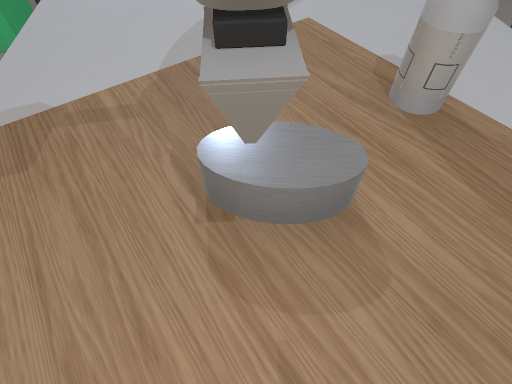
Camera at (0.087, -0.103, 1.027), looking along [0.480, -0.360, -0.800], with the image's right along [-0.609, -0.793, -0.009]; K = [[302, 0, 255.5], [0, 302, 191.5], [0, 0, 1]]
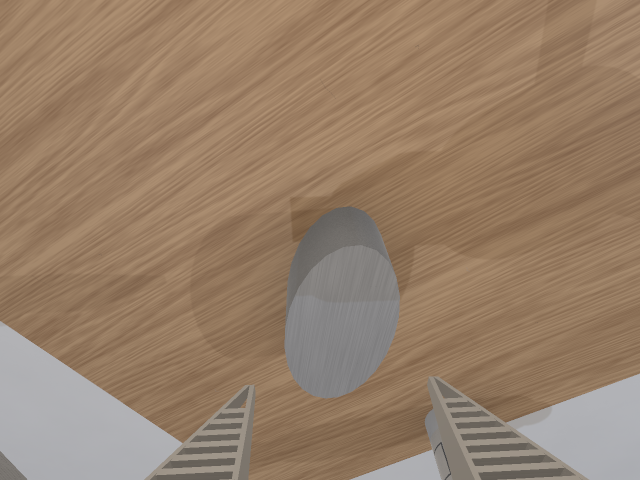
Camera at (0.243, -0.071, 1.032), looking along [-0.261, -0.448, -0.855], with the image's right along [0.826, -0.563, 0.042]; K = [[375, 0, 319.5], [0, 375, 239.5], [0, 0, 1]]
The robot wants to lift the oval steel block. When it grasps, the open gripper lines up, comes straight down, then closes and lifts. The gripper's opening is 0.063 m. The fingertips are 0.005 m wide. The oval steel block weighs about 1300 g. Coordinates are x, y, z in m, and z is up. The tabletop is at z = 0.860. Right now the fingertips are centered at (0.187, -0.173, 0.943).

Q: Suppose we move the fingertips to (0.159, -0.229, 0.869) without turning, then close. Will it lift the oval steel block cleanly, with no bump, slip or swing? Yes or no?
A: No

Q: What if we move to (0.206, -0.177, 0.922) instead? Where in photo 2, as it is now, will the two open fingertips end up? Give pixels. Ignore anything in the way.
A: (304, 329) and (459, 323)

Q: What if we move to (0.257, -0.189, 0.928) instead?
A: (435, 301) and (603, 294)

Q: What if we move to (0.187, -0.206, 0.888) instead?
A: (306, 331) and (424, 326)

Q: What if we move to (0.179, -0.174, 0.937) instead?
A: (240, 384) and (404, 377)

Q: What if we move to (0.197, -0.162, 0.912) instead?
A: (263, 301) and (415, 295)

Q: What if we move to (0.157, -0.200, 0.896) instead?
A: (253, 360) and (373, 355)

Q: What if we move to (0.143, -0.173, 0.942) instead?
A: (166, 431) and (326, 424)

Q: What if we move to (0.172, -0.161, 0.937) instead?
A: (202, 373) and (371, 366)
